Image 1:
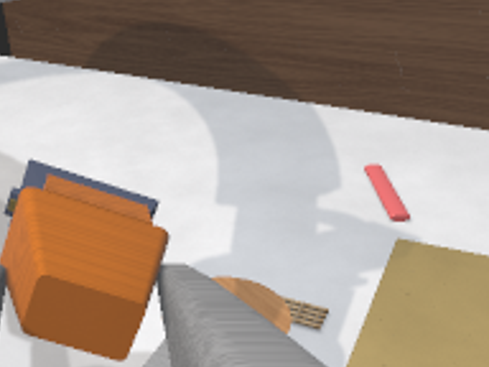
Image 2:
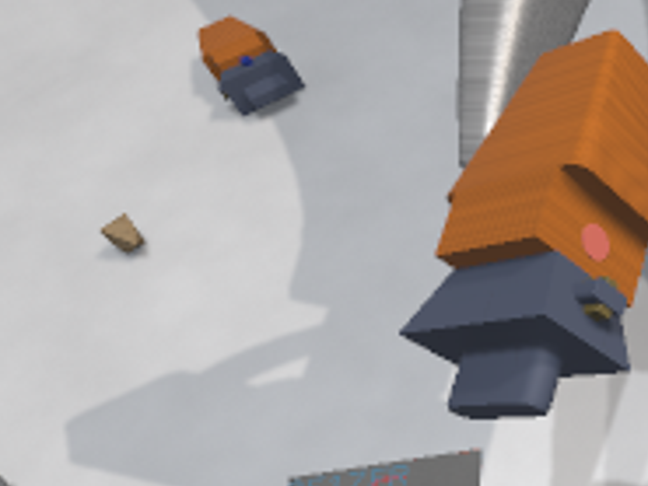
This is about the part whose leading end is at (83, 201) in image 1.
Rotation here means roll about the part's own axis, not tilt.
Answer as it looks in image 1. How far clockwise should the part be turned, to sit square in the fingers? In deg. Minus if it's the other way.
-18
